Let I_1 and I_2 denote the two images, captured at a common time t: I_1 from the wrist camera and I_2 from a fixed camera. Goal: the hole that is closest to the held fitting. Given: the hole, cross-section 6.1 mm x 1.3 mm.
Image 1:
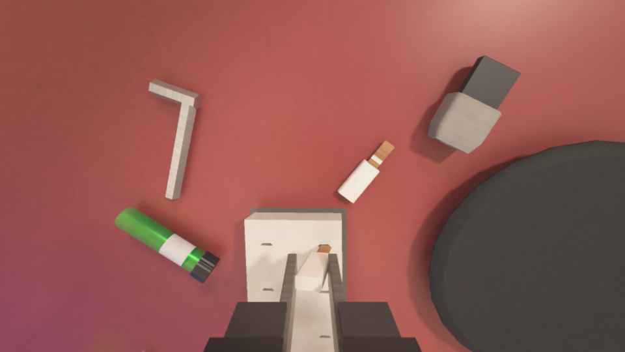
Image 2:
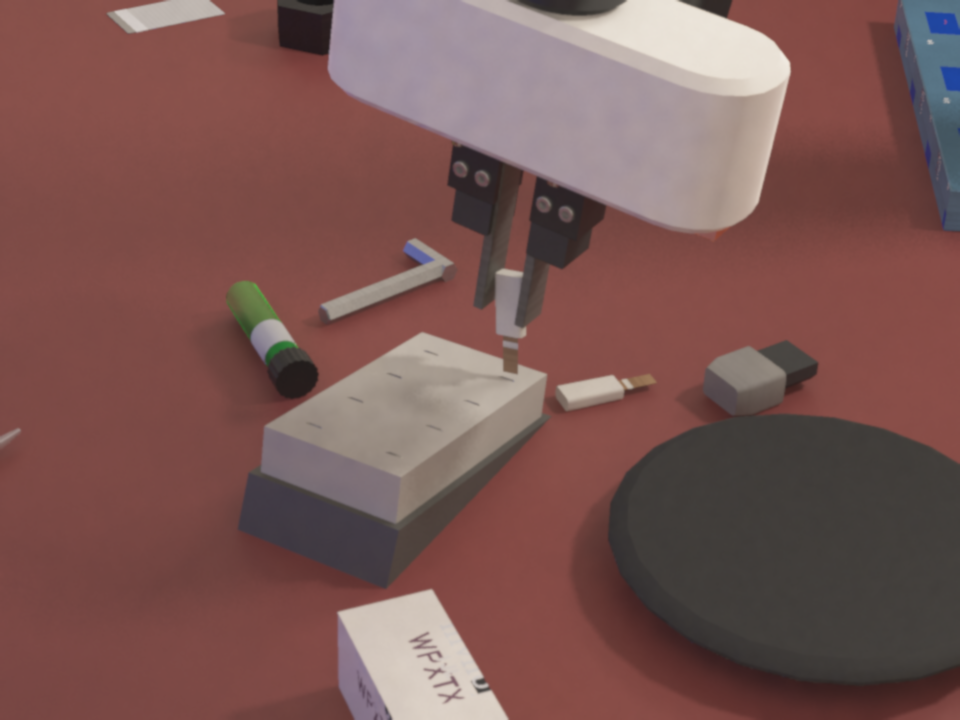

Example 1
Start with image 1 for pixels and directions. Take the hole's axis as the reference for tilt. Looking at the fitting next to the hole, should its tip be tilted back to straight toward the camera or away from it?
Its tip should be tilted back away from the camera.
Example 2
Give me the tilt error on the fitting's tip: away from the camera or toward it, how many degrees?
Toward the camera, 2°
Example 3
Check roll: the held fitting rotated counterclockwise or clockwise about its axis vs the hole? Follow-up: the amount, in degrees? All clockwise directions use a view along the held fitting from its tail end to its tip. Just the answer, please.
Clockwise, 1°
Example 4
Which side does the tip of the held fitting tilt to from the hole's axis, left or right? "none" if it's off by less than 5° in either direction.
Right
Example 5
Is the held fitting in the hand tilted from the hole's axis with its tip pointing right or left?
Right
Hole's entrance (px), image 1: [324, 245]
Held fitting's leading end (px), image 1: [325, 246]
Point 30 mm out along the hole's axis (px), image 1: [319, 275]
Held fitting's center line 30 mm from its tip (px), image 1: [310, 277]
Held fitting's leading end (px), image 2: [511, 372]
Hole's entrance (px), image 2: [506, 378]
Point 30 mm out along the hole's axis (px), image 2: [518, 294]
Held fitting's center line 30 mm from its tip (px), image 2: [511, 286]
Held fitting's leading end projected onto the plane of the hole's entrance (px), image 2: [510, 378]
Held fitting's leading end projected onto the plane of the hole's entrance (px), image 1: [325, 244]
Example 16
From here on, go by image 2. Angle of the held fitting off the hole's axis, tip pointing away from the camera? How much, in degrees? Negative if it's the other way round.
-2
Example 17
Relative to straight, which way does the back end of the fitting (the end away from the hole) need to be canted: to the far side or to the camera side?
Camera side
